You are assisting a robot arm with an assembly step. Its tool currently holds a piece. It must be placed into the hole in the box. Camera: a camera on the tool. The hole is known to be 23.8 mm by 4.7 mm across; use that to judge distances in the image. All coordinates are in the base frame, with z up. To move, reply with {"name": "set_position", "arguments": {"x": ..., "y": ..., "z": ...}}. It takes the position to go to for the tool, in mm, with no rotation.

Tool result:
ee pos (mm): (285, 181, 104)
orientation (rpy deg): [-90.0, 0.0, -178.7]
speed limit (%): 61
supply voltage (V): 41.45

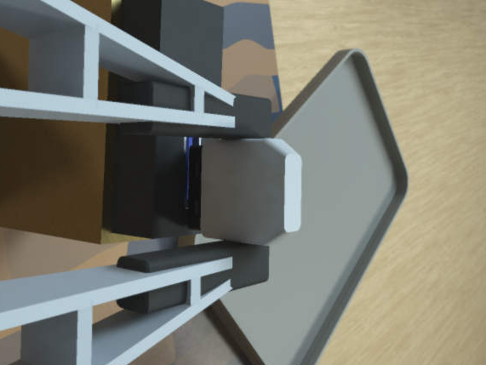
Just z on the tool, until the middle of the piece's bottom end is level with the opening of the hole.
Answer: {"name": "set_position", "arguments": {"x": 285, "y": 181, "z": 103}}
